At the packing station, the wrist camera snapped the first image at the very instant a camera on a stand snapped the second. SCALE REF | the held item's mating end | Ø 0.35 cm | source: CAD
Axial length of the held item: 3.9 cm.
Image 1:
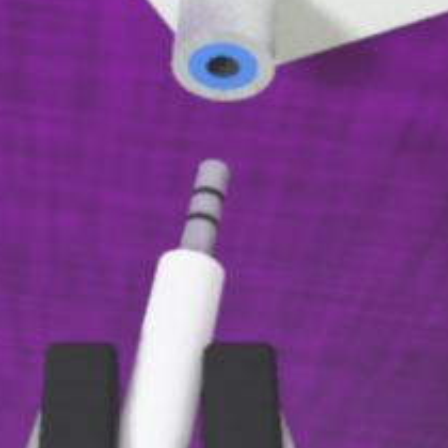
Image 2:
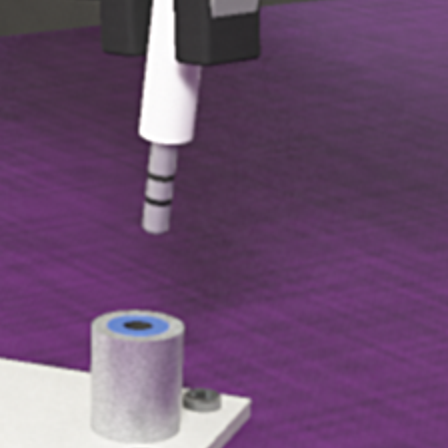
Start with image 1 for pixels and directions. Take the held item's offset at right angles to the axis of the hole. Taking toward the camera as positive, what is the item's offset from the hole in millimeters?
-2.5 mm

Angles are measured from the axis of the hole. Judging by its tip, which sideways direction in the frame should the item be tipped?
Left
